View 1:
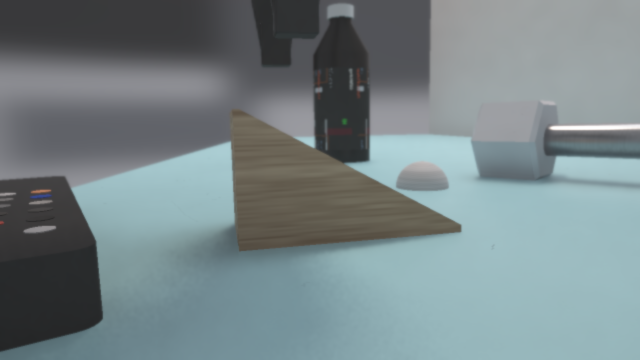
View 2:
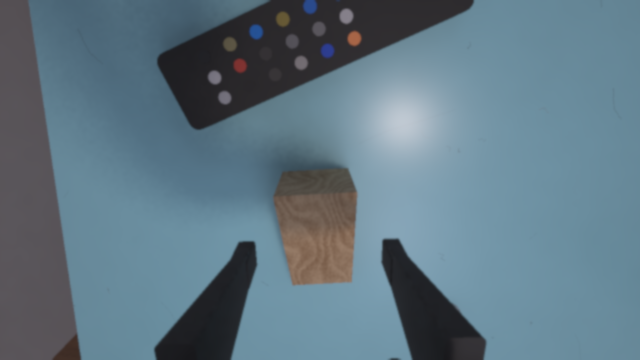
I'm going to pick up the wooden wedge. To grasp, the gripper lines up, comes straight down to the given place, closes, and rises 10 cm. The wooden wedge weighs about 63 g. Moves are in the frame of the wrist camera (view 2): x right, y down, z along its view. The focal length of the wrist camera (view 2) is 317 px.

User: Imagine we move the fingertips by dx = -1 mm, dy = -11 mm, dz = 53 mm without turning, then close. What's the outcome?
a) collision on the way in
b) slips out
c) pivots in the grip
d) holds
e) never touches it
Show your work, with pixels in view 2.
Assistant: Open fingertips: (271, 216) and (364, 215)
Their height above the table: 18 mm
Way in: clear.
The fingers overlap it by 22 mm from their tips.
Width at the pads: 44 mm
Once gripped, the pads press on it head-on.
Weight: about 63 g
Center of mass: (318, 222), 5 mm horizontally from the middle of where it's gripped
The pads can hold that.
Answer: d

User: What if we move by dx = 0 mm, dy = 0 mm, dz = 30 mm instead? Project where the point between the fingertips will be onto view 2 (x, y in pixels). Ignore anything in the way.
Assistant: (319, 240)
